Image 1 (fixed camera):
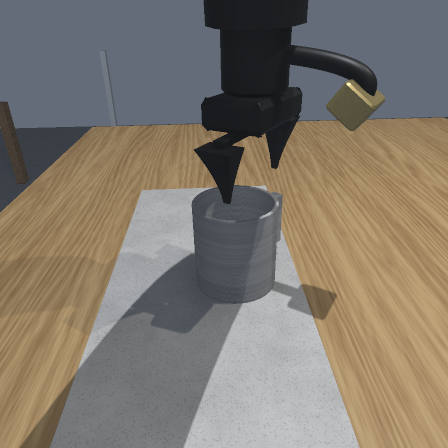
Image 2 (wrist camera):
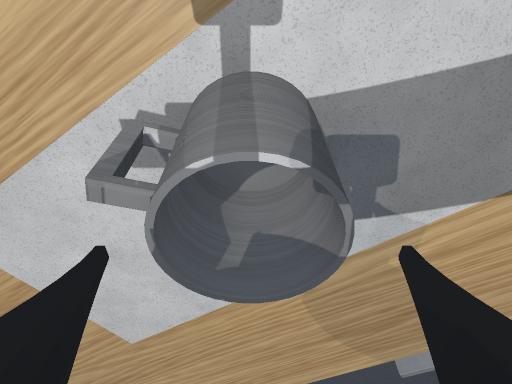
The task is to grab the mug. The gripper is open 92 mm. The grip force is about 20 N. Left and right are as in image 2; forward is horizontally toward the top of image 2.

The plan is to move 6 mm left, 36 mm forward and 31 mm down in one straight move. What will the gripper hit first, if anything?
Nothing

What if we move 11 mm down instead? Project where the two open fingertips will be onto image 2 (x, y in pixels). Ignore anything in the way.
(119, 226) and (388, 226)

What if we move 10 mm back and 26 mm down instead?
(138, 219) and (368, 219)

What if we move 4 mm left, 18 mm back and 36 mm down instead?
(139, 217) and (348, 217)

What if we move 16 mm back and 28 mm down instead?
(144, 227) and (365, 227)

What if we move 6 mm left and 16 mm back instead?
(103, 283) and (370, 283)

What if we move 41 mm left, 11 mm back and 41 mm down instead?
(53, 199) and (264, 199)

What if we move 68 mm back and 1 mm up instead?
(149, 359) and (358, 358)
